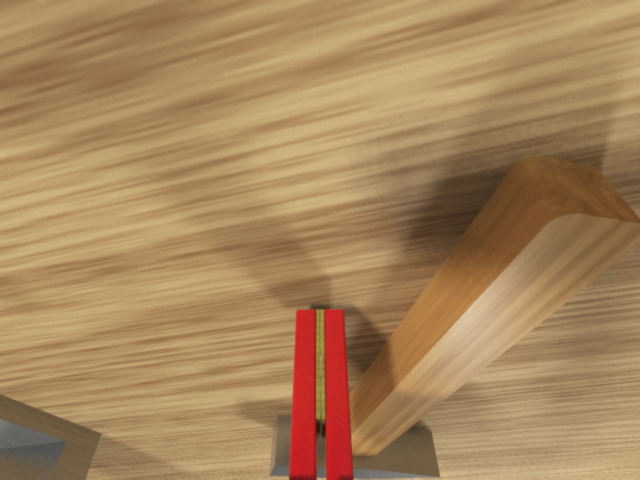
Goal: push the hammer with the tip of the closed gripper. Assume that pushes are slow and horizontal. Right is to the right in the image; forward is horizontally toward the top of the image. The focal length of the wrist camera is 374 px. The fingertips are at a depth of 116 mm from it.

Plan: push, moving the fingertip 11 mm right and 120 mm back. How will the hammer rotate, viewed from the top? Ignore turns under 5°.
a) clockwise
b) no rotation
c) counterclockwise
b

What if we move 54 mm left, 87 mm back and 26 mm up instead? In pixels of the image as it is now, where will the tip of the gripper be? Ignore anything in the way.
(195, 479)
